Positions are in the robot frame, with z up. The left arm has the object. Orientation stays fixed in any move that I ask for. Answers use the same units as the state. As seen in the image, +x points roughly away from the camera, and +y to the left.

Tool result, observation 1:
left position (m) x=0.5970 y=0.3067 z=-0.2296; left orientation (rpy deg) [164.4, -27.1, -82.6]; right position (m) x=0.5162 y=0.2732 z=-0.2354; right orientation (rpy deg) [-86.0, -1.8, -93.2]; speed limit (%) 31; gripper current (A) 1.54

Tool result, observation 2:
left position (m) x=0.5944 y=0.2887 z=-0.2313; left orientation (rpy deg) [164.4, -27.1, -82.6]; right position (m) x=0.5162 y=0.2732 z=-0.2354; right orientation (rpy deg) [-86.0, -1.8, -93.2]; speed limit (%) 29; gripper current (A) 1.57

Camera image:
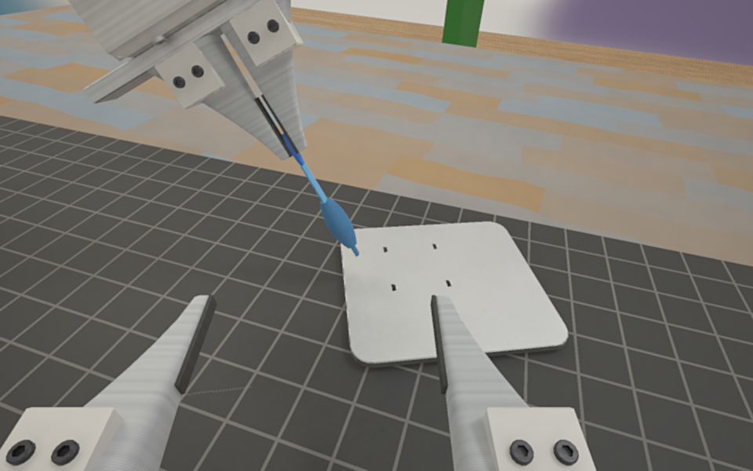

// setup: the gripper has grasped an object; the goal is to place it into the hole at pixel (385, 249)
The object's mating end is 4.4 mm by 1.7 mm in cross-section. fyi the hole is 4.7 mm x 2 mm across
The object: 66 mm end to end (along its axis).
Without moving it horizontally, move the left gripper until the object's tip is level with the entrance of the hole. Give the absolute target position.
x=0.5944 y=0.2887 z=-0.2414
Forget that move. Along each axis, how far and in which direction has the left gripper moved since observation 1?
x=-0.0026 y=-0.0180 z=-0.0017
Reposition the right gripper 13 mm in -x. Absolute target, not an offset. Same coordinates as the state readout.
x=0.5032 y=0.2732 z=-0.2354
